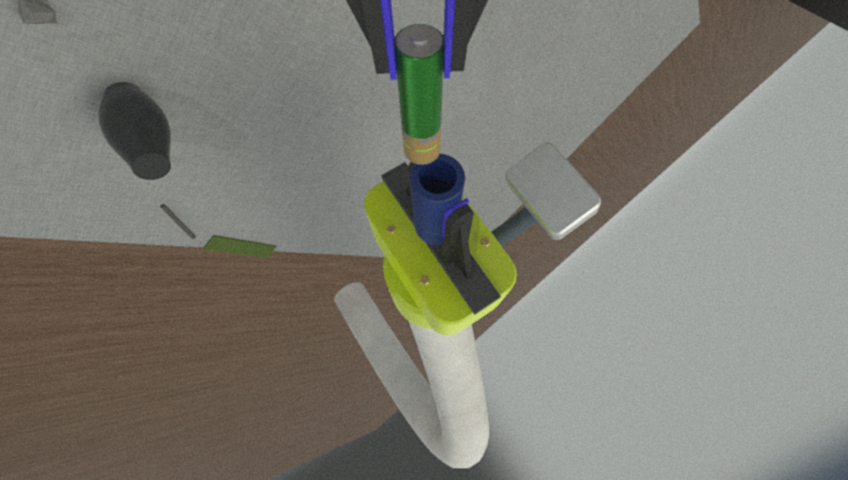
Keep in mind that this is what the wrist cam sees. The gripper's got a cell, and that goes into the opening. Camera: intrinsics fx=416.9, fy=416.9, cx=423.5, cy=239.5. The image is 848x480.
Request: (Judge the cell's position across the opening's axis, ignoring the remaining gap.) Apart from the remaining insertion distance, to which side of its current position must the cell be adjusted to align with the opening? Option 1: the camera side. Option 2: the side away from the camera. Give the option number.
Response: 1
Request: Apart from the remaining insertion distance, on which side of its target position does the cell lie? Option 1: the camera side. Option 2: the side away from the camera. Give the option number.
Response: 2
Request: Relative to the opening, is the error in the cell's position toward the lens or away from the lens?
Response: Away from the lens
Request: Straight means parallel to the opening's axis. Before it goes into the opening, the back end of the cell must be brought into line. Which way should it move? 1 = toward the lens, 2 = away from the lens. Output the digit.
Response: 1
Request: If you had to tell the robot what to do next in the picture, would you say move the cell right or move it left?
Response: I'd say move it right.
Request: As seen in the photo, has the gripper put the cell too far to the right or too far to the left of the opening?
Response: It has put it too far to the left.
